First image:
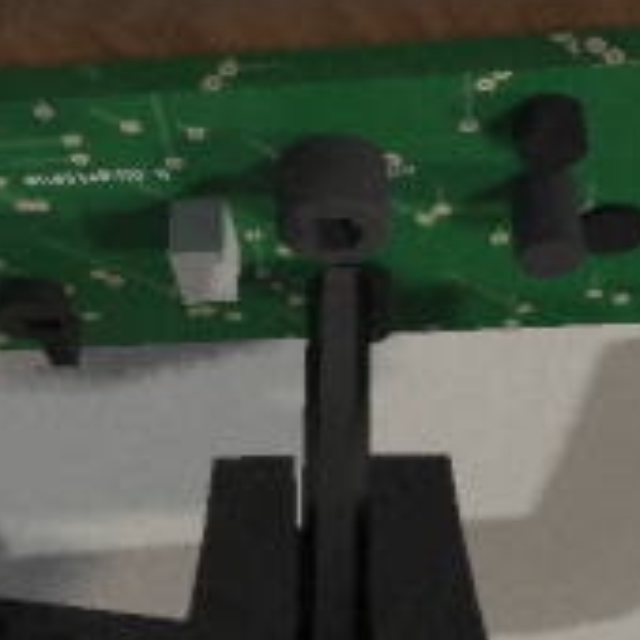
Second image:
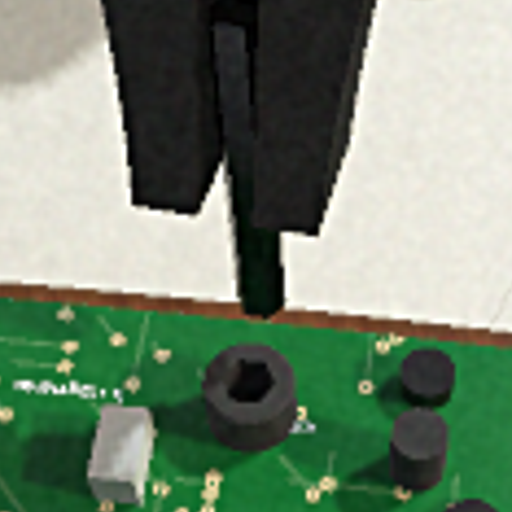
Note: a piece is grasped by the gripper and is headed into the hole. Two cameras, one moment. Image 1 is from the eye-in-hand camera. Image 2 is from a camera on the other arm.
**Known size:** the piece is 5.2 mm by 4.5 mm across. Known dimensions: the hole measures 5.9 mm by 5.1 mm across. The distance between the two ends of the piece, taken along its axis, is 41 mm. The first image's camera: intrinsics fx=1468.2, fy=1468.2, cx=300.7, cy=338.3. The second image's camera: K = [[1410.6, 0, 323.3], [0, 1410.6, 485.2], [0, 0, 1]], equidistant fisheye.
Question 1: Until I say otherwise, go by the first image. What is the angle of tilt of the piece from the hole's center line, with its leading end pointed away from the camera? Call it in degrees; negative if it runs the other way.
4
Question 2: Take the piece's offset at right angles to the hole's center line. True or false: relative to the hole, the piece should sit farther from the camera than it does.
True
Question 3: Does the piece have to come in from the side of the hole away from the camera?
No
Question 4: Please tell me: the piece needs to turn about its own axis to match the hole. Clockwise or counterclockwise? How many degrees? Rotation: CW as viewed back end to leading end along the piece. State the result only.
Counterclockwise, 5°
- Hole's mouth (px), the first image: (332, 234)
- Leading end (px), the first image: (339, 280)
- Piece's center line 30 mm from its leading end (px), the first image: (334, 628)
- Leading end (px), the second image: (261, 301)
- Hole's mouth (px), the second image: (248, 381)
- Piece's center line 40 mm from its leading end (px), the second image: (236, 17)
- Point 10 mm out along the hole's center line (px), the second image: (242, 333)
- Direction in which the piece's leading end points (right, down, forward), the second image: [0.02, 0.47, 0.88]
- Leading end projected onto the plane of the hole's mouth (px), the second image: (265, 340)
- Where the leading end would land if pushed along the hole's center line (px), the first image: (339, 200)
